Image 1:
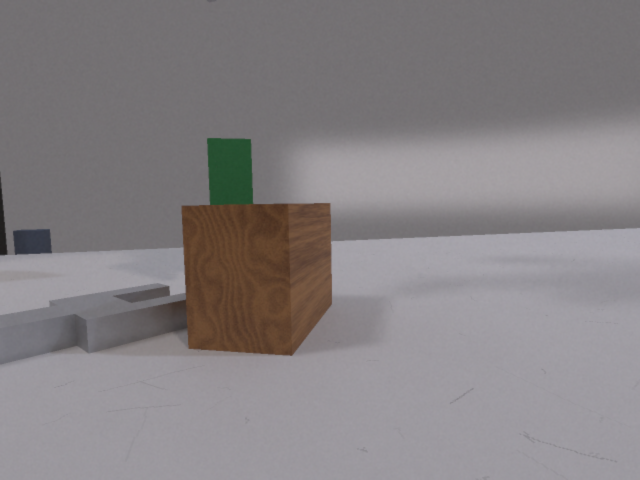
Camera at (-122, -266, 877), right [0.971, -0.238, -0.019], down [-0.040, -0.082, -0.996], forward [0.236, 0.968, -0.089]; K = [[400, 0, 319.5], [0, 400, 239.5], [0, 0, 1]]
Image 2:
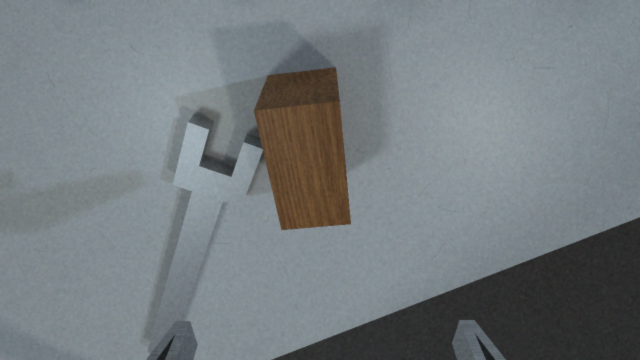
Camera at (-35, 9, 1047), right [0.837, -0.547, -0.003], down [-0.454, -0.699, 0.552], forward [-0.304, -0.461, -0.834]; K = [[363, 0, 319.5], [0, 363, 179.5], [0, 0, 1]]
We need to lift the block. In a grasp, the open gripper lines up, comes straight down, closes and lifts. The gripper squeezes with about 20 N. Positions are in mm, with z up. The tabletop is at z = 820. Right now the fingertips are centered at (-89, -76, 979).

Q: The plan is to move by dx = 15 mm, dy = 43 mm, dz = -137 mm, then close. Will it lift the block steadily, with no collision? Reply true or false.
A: false

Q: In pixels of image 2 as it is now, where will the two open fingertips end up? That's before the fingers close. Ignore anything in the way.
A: (231, 63) and (376, 62)

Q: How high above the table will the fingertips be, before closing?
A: 22 mm

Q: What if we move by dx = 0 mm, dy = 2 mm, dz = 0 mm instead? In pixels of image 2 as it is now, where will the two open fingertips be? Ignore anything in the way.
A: (188, 329) and (452, 328)

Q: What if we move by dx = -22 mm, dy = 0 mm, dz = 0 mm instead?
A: (144, 355) and (390, 354)
